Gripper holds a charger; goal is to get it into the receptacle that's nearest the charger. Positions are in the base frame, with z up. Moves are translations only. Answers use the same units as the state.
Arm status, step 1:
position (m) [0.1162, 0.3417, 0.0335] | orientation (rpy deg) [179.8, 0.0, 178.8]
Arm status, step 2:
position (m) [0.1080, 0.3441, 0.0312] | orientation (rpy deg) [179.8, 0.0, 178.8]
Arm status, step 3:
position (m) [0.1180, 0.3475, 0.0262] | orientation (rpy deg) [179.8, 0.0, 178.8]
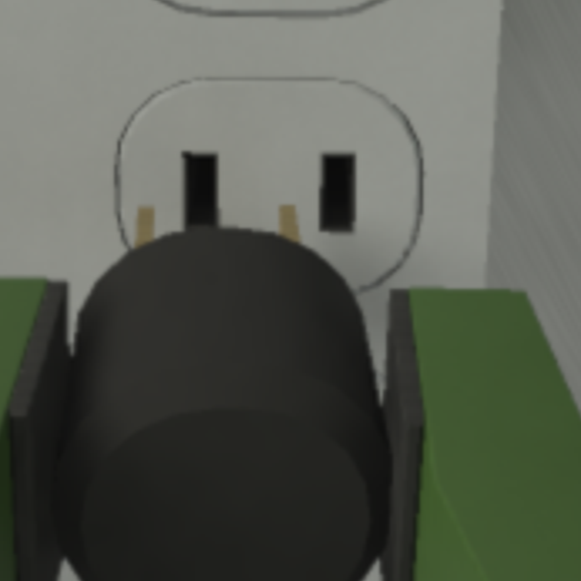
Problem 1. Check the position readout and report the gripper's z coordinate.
0.0262
